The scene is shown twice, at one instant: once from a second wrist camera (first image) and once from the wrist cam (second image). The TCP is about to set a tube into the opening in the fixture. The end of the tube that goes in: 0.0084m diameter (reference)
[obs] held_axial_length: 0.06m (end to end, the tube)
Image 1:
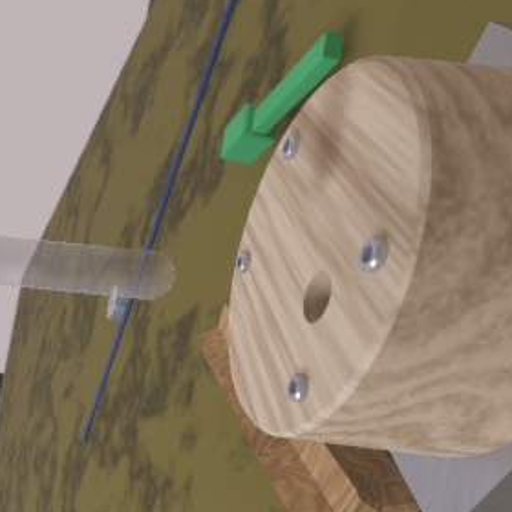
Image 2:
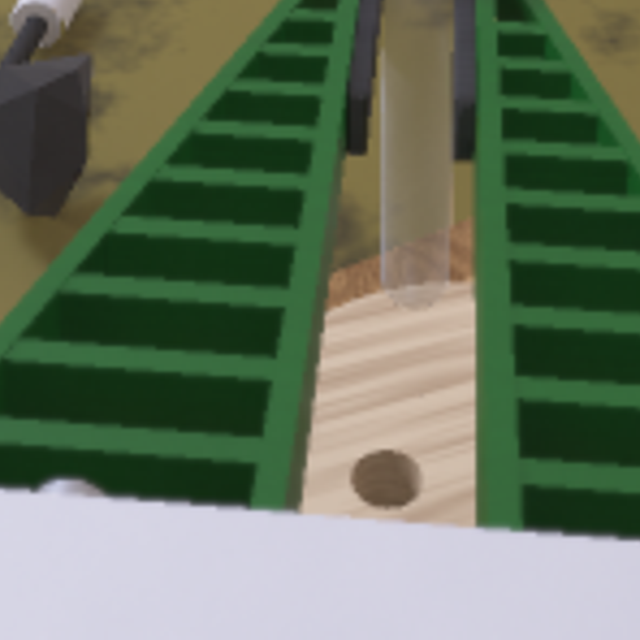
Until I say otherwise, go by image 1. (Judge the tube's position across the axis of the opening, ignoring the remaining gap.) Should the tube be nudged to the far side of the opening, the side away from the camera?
No
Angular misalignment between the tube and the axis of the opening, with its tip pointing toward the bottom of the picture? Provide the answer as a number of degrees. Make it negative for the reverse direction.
-1
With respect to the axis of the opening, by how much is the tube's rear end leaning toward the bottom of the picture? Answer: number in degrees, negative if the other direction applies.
1
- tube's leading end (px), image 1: (173, 277)
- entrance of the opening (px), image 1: (316, 296)
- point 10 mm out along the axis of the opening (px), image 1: (257, 290)
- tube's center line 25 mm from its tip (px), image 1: (33, 264)
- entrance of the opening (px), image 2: (387, 478)
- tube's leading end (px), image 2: (414, 301)
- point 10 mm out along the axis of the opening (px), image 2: (389, 410)
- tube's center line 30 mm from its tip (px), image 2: (417, 80)
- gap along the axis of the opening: 23.5 mm
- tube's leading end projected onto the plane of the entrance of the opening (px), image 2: (409, 463)
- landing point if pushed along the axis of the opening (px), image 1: (307, 292)
